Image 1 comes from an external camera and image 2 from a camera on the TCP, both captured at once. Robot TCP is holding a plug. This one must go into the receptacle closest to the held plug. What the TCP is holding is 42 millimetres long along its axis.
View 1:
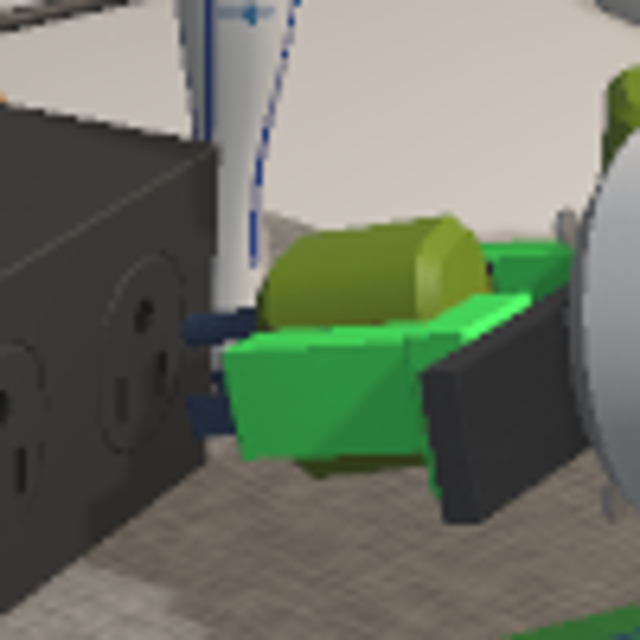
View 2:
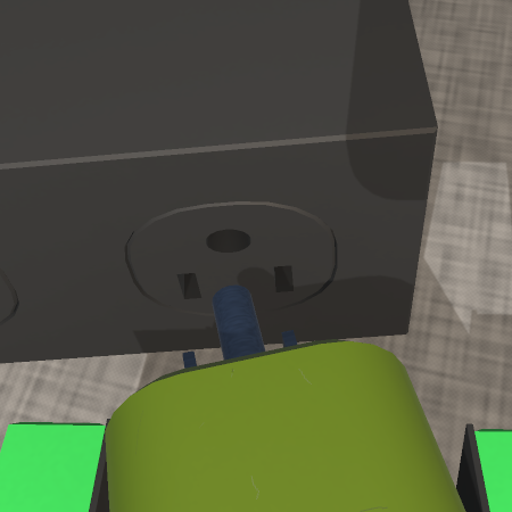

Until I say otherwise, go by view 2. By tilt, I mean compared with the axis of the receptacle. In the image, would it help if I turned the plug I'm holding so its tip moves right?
Yes
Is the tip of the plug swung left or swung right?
It's swung left.
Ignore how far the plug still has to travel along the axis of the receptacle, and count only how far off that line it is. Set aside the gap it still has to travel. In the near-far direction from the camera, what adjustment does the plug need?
Move it nearer the camera.
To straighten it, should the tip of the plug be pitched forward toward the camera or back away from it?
The tip should be pitched forward toward the camera.
